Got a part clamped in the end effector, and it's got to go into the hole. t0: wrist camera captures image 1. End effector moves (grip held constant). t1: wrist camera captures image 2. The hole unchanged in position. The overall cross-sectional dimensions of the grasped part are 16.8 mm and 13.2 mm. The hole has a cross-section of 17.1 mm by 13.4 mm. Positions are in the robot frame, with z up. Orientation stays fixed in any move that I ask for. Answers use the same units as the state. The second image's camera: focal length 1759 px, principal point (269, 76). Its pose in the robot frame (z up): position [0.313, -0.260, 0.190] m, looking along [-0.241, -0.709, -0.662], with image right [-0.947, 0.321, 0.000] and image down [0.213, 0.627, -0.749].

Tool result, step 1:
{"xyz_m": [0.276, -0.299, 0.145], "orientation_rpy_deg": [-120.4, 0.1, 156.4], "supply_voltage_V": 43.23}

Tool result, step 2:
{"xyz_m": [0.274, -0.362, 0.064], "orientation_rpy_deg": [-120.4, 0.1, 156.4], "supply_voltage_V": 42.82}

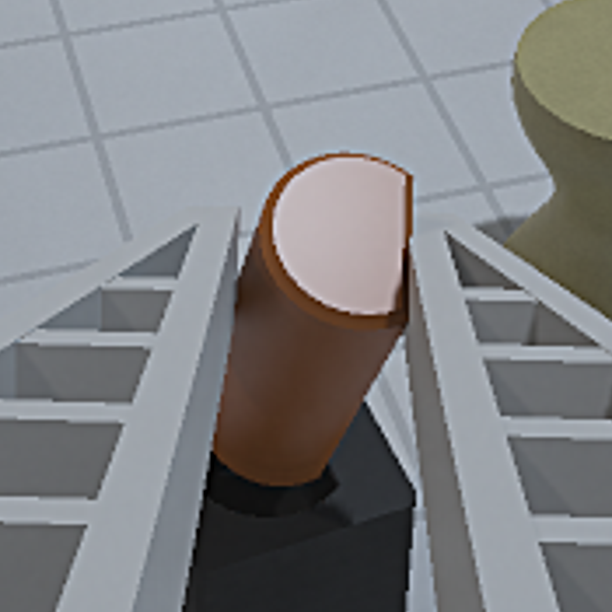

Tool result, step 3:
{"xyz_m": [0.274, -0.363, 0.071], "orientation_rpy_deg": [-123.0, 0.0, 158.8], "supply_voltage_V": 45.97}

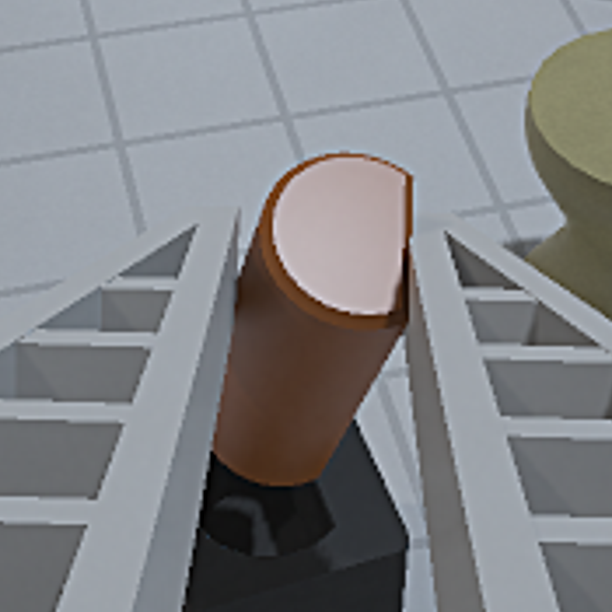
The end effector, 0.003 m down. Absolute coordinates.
[0.274, -0.363, 0.068]
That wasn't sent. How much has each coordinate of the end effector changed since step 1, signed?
[-0.002, -0.064, -0.074]
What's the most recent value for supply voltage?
45.97 V
